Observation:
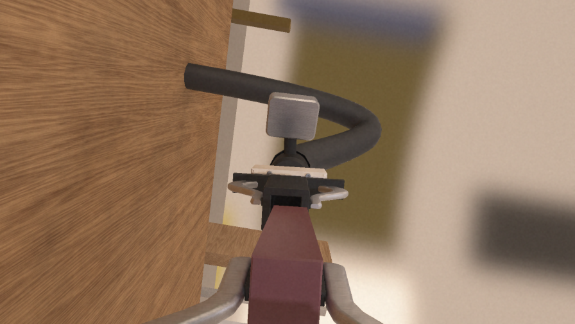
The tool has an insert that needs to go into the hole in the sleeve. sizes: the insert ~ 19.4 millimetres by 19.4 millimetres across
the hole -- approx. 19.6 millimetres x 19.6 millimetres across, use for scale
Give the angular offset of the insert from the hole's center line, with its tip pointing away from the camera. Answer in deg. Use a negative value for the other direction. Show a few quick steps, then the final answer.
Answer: If it were straight, the insert would be seen about 19° from end-on
It's seen about 11° from end-on
Its rear end leans 19 - 11 = 8° towards the camera, so its tip points away from the camera
Answer: 8
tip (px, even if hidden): [289, 222]
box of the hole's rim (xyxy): [269, 195, 301, 226]
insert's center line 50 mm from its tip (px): [287, 246]
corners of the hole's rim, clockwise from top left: [271, 195], [301, 197], [299, 226], [269, 224]
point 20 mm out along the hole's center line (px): [284, 220]
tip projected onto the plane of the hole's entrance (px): [290, 212]
